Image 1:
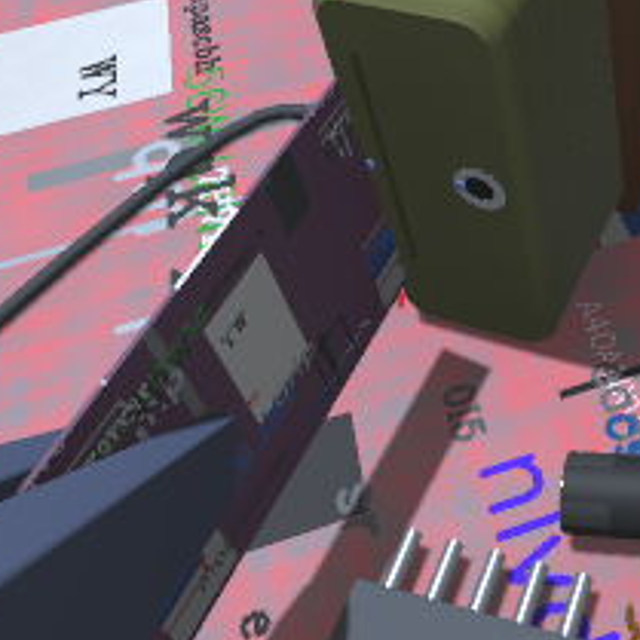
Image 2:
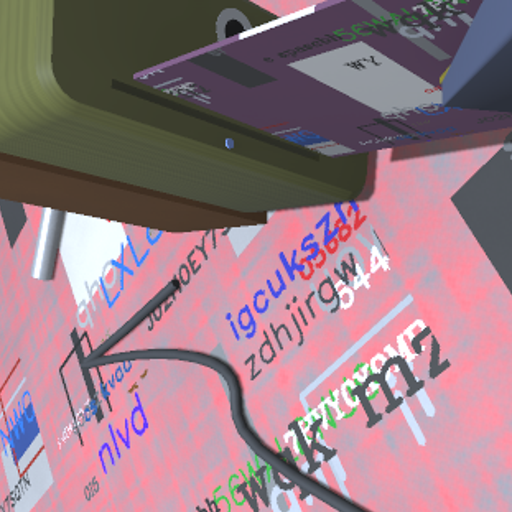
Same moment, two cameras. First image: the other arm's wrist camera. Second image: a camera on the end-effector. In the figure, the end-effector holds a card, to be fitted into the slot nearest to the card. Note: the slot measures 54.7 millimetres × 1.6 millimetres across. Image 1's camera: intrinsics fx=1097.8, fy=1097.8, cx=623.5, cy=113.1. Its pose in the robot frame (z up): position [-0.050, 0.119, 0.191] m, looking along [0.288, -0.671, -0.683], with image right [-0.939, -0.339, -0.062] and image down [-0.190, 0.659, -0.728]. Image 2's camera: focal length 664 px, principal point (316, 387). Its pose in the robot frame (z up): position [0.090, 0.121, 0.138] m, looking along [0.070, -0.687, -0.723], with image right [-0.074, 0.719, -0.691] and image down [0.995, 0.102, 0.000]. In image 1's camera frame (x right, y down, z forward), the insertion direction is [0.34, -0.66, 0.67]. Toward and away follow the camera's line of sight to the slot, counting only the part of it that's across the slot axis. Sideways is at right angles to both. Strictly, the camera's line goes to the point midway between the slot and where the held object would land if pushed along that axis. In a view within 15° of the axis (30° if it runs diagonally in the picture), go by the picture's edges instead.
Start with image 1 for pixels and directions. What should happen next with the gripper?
It's lined up and straight, so slide it straight in.
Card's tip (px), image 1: (374, 189)
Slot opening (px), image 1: (387, 167)
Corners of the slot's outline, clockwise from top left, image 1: (349, 55), (358, 57), (419, 261), (412, 259)
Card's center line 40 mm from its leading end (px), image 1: (250, 375)
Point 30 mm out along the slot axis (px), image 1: (299, 294)
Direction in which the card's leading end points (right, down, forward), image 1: [0.34, -0.68, 0.65]
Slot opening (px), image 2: (230, 126)
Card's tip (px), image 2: (247, 122)
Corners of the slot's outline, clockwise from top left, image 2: (115, 79), (317, 154), (317, 161), (114, 89)
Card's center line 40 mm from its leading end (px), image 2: (409, 82)
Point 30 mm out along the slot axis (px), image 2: (335, 98)
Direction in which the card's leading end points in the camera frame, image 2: [-0.74, -0.10, 0.66]
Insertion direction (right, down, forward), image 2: [-0.72, -0.10, 0.69]
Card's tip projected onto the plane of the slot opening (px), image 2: (231, 126)
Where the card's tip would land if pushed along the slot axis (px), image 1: (388, 169)
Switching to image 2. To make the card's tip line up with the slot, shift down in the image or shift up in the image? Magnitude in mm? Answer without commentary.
Up, 0.1 mm
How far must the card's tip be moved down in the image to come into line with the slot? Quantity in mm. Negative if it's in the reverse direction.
-0.1
